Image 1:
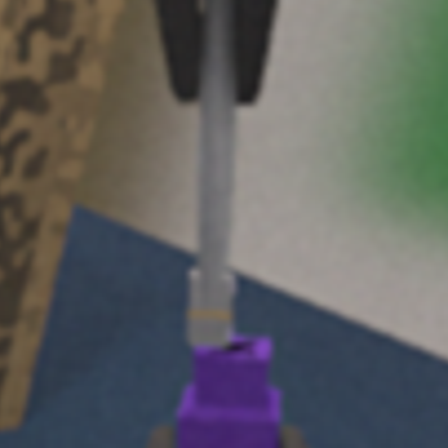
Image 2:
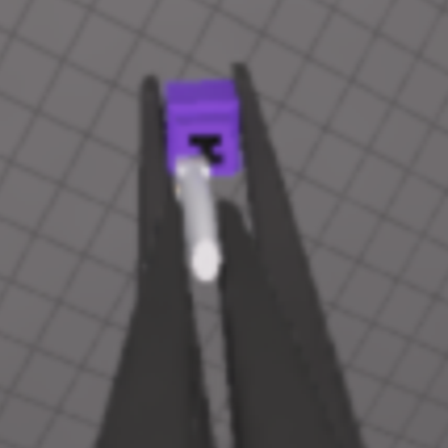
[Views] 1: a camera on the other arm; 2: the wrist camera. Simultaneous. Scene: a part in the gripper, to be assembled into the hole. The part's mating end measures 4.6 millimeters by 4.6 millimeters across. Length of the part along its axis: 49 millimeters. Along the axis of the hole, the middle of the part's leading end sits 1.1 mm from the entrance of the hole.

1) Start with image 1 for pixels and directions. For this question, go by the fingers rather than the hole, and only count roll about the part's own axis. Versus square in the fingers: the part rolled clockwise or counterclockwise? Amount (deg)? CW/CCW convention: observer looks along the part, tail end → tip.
Unclear from this view: somewhere between 22° clockwise and 13° counterclockwise. A closer look or another angle would help.
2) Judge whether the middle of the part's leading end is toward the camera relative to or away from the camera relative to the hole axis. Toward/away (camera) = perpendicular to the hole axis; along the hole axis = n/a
Toward
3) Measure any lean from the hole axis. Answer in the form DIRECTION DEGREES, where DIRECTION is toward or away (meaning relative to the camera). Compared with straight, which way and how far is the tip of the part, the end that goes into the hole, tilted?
toward 5
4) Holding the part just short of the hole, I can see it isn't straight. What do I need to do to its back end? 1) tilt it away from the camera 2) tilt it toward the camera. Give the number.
2
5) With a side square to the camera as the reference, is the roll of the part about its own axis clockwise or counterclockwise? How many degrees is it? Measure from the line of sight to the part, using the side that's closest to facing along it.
Unclear from this view: somewhere between 40° clockwise and 11° counterclockwise. A closer look or another angle would help.
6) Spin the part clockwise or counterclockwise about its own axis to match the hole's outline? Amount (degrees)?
Unclear from this view: somewhere between 17° clockwise and 18° counterclockwise. I'd look again from closer, or from another side.
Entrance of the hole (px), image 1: [233, 347]
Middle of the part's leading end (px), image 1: [210, 343]
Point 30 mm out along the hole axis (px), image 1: [241, 92]
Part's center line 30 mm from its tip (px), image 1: [219, 83]
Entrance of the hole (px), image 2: [206, 150]
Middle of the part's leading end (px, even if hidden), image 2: [191, 171]
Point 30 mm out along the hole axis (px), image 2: [217, 214]
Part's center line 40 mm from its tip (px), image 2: [202, 239]
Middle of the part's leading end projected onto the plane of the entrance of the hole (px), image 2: [190, 169]
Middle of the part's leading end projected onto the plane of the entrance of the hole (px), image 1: [210, 352]
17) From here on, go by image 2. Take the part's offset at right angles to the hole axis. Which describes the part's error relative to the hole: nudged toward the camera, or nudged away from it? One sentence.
It's nudged away from the camera.
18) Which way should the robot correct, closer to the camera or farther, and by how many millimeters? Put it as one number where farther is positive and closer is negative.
-2.7 mm
